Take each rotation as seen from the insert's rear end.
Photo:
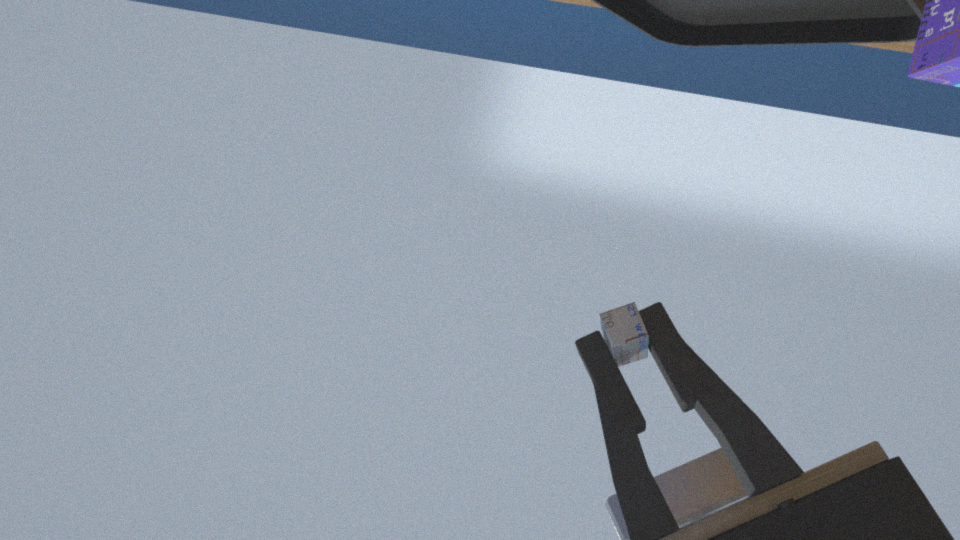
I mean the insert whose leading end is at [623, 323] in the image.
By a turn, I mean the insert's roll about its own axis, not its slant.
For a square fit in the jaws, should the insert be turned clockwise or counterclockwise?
Clockwise
